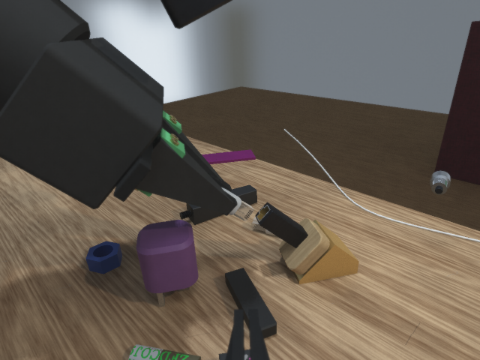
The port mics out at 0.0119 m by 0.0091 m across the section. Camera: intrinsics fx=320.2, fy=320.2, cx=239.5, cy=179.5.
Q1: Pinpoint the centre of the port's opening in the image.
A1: (263, 213)

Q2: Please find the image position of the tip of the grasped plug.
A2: (248, 213)

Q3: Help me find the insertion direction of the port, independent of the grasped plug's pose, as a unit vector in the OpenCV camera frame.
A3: [0.74, 0.52, 0.42]

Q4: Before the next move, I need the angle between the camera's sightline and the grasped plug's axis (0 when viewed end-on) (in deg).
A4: 54°

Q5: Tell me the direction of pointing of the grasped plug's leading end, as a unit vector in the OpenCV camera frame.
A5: [0.72, 0.46, 0.53]

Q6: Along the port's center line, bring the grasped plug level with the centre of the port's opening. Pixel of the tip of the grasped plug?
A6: (254, 217)

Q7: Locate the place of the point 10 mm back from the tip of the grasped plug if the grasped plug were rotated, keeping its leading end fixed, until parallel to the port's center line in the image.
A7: (239, 207)

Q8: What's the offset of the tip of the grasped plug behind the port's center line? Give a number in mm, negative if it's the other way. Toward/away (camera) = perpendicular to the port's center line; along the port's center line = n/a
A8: 7.4

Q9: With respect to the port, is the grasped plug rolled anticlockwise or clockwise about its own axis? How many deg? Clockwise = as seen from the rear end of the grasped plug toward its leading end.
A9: Unclear from this view: somewhere between 3° clockwise and 26° anticlockwise. A closer look or another angle would help.

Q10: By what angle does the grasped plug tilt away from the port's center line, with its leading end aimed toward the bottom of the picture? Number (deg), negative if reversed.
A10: -2

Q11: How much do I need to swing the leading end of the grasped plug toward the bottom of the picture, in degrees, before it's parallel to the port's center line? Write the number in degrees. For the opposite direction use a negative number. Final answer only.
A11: 2

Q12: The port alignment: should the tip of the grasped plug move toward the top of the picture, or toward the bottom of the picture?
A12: up

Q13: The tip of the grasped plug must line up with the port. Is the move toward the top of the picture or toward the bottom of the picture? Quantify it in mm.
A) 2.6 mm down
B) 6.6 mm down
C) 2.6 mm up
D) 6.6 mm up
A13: D
